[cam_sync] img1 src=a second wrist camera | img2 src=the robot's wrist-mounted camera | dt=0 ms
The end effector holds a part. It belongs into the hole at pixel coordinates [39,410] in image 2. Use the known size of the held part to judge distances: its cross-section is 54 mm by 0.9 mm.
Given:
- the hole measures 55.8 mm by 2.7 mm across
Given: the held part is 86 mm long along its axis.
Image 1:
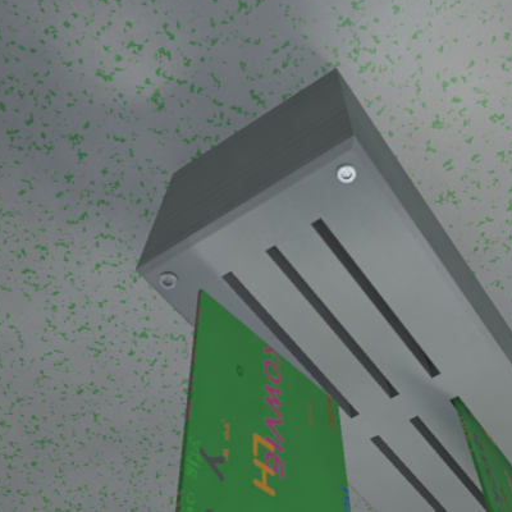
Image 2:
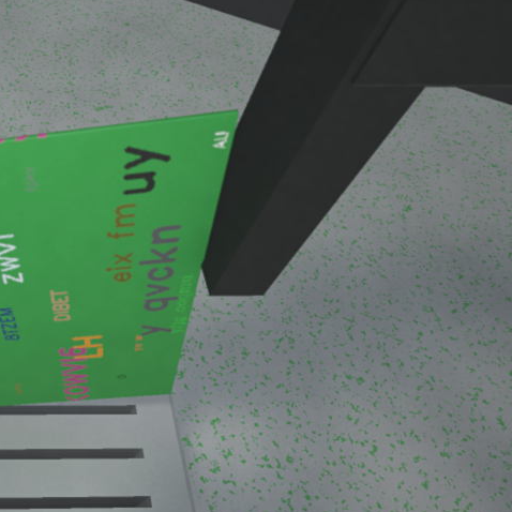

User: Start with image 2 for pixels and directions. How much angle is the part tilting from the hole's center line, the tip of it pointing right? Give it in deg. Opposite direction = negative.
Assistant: 11

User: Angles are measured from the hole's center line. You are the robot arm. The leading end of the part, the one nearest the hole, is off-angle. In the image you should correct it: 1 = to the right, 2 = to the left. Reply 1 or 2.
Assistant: 2

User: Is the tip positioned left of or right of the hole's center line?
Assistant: right

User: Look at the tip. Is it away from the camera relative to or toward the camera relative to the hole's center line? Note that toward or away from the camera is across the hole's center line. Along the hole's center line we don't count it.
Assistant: away

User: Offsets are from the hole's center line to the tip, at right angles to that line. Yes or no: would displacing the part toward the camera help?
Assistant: Yes

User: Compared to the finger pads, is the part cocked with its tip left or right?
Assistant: right
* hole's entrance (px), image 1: (295, 350)
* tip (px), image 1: (275, 352)
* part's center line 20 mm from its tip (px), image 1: (278, 436)
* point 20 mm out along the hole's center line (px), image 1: (296, 417)
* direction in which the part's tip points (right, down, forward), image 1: [-0.08, -0.60, 0.80]
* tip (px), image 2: (69, 399)
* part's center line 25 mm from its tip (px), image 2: (63, 354)
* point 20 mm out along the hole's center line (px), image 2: (46, 382)
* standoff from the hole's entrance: 7 mm
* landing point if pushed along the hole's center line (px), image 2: (66, 408)
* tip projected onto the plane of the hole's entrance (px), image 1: (276, 331)
